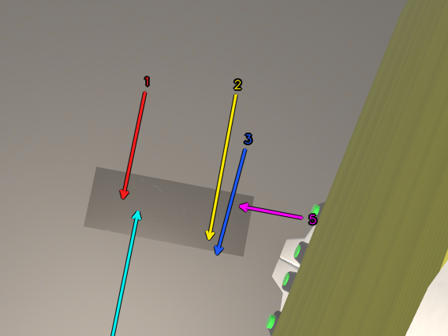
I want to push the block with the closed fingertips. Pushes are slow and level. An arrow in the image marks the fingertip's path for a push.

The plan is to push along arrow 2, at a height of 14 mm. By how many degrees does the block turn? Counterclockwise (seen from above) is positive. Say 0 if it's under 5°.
-46
